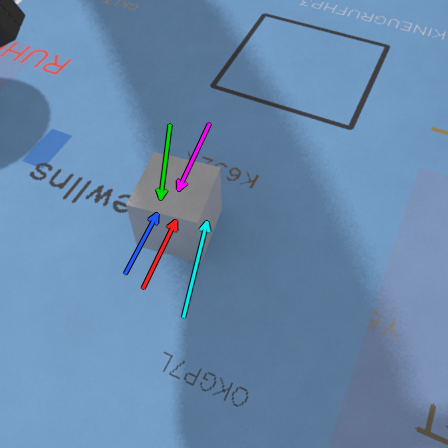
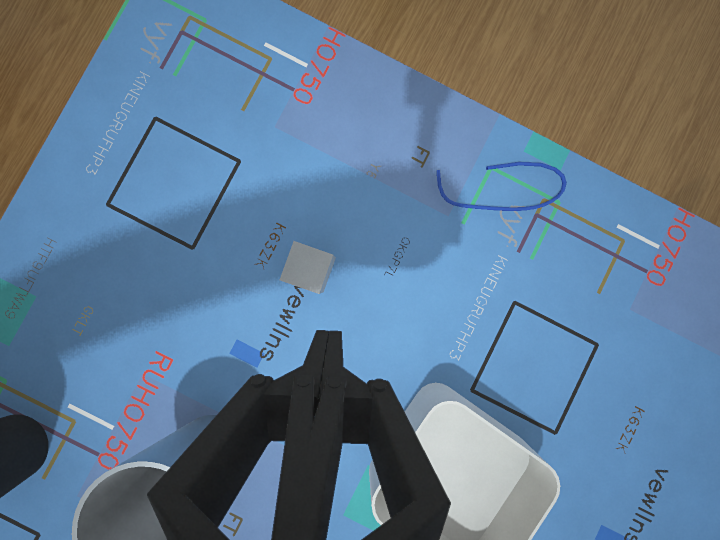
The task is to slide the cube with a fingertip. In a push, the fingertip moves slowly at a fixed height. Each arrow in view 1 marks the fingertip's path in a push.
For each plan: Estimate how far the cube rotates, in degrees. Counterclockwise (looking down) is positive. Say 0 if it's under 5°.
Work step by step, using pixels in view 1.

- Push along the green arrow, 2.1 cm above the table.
Center of mass: (177, 207)
Path: (169, 125) to (160, 198)
Looking along the push, its line passes 0.8 cm right of the center of mass.
Pushing on the right turns it counterclockwise.
Answer: 31
